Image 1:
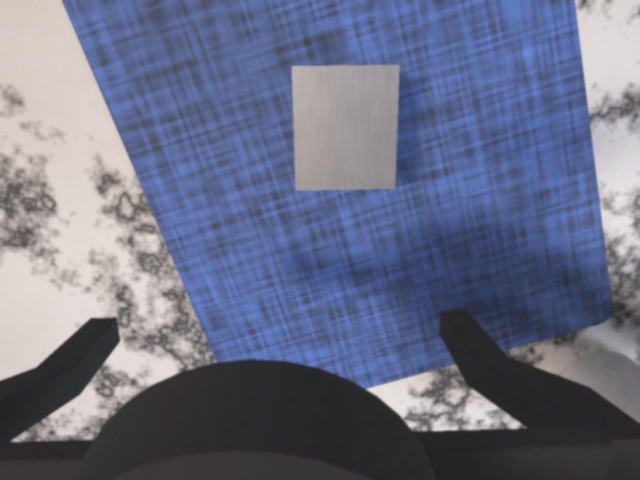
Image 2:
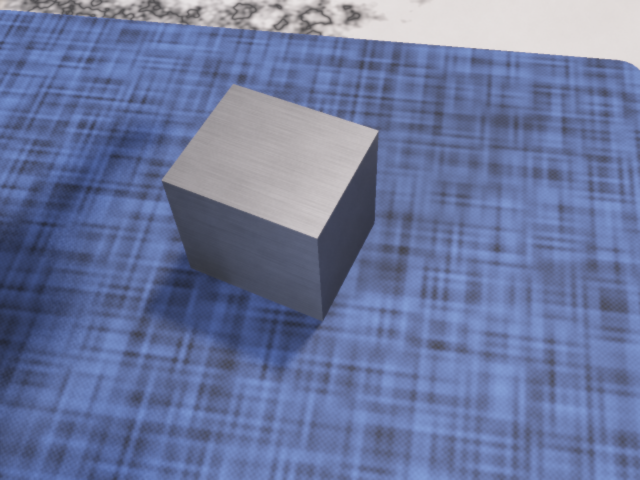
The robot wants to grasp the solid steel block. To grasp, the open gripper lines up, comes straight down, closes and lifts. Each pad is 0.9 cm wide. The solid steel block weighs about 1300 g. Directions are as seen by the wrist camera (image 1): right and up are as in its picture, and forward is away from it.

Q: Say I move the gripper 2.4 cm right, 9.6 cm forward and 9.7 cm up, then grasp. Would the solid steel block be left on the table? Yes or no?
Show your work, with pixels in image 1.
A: Open fingertips: (239, 116) and (438, 114)
Their height above the table: 2.8 cm
Way in: clear.
The fingers overlap it by 2.8 cm from their tips.
Width at the pads: 5.0 cm
Once gripped, the pads press on it head-on.
Weight: about 1300 g
Center of mass: (341, 126), 0.6 cm horizontally from the middle of where it's gripped
The pads can hold that.
Answer: No

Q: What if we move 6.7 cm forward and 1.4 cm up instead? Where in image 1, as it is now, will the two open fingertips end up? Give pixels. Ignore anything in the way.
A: (179, 273) and (404, 269)

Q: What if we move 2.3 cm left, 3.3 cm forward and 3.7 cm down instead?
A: (97, 405) and (363, 399)

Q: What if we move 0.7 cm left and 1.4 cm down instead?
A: (97, 372) and (418, 364)

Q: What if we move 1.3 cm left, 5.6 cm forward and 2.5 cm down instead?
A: (144, 359) and (381, 354)

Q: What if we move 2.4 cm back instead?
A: (83, 345) and (460, 337)

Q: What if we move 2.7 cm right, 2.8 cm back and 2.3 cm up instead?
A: (172, 266) and (560, 259)

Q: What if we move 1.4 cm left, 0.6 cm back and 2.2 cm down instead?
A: (67, 400) and (402, 392)

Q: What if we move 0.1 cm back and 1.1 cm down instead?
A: (117, 363) and (440, 355)
